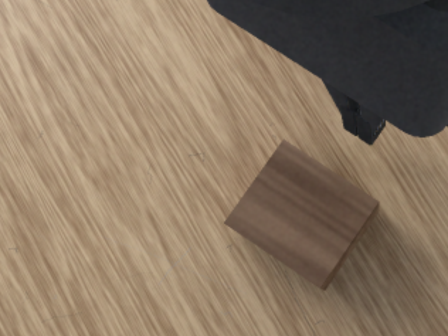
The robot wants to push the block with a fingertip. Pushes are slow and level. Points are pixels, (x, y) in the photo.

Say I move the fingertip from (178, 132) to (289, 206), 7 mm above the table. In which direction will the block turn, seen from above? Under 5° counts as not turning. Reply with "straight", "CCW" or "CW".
straight
